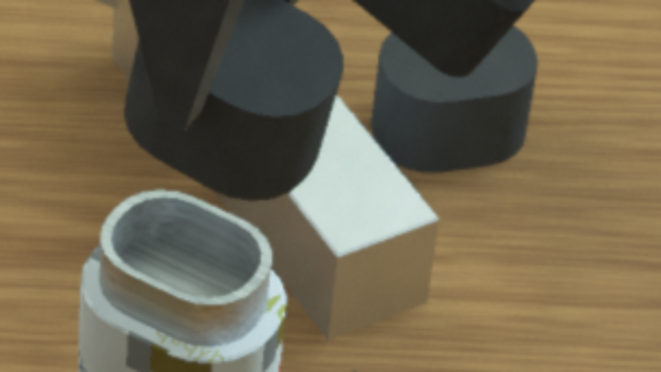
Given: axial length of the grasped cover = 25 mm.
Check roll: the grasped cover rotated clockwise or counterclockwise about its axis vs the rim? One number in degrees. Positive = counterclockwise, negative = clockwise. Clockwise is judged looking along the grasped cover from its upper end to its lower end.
0
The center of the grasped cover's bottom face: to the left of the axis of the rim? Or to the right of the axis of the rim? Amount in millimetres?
Right, 5.2 mm
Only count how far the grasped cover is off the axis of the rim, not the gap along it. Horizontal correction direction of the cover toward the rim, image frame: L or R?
L
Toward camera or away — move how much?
3.5 mm away from the camera.
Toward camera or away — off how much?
3.5 mm toward the camera.
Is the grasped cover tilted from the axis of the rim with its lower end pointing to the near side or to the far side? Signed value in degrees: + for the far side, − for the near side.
+4
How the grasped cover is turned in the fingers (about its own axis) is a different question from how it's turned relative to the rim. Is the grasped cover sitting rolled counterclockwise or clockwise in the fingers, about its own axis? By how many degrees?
0°
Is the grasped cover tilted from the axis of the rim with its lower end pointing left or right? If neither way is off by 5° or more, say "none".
Left
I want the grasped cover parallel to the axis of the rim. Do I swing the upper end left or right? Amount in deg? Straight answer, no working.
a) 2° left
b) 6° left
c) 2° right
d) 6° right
b
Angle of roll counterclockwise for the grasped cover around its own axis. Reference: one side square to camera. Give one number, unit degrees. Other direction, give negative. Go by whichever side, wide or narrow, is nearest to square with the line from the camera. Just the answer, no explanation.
-20
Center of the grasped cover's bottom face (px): [221, 129]
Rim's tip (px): [186, 246]
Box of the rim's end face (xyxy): [100, 190, 271, 304]
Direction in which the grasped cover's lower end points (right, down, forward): [-0.08, 0.65, 0.76]
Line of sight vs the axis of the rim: 43°
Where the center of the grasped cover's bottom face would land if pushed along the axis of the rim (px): [211, 261]
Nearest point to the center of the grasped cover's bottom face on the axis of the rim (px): [194, 115]
